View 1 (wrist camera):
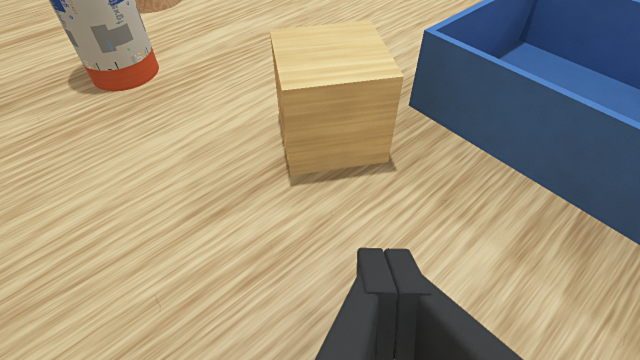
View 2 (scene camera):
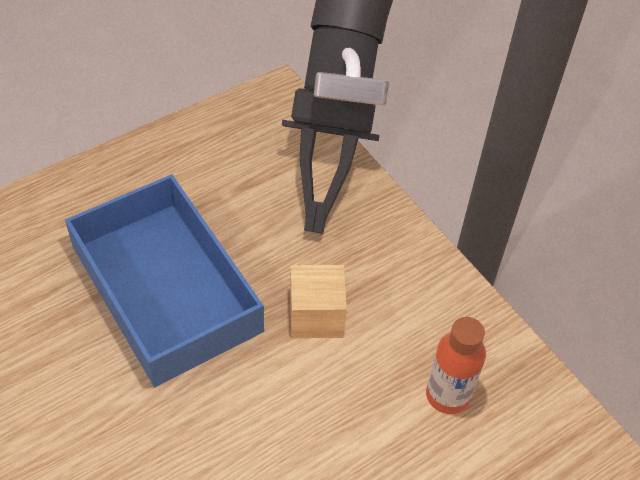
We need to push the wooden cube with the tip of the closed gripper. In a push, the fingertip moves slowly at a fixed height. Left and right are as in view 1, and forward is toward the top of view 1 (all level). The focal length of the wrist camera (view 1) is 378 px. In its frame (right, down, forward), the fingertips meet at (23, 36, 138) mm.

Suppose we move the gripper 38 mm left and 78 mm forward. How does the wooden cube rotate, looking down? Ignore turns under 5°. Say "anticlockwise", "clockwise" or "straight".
clockwise

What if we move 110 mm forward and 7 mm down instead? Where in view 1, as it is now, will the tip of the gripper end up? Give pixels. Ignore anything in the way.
(359, 106)

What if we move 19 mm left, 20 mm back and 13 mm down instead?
(330, 347)
